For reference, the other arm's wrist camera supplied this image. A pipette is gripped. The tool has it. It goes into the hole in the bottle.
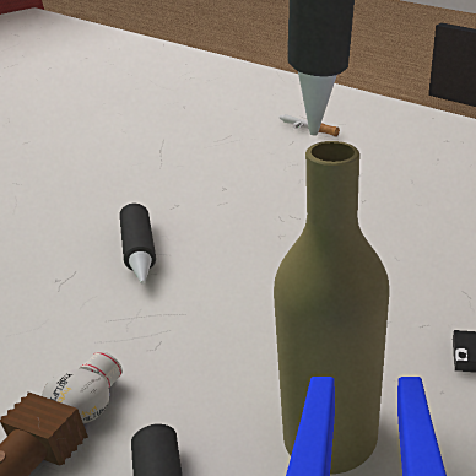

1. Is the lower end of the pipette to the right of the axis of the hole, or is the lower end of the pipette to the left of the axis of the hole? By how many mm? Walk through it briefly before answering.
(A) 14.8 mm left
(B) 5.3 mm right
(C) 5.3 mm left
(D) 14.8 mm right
Tip at (313, 133), hole at (332, 151)
Gap along the axis ≈ 2.0 mm
Pushed straight in, it lands at (313, 140)
Its miss has a component of 19.0 px to the left
Scale that way ≈ 3.58 px/mm
Offset = 19.0 / 3.58 = 5.3 mm
Answer: C
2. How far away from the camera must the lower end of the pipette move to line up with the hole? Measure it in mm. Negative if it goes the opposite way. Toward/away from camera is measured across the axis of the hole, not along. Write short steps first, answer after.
Tip at (313, 133), hole at (332, 151)
Gap along the axis ≈ 2.0 mm
Pushed straight in, it lands at (313, 140)
Its miss has a component of 11.4 px further from the camera
Scale that way ≈ 1.54 px/mm
Offset = 11.4 / 1.54 = 7.4 mm
Answer: -7.4
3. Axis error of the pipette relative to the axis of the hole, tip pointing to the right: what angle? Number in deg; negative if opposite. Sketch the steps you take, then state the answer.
Tip at (313, 133)
30 mm back along its center line: (320, 24)
If it were straight, that would be at (312, 22)
The difference has a component of 8.3 px to the right
At about 3.98 px/mm, that's 8.3 / 3.98 = 2.1 mm
Its back end leans asin(2.1 / 30) = 4° that way, so its tip points to the left
Answer: -4
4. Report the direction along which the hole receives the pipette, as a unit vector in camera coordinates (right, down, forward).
[-0.04, 0.81, 0.59]
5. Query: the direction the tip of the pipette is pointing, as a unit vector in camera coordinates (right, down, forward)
[-0.11, 0.78, 0.62]
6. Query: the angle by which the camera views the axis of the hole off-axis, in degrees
64
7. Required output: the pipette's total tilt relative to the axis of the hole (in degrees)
5
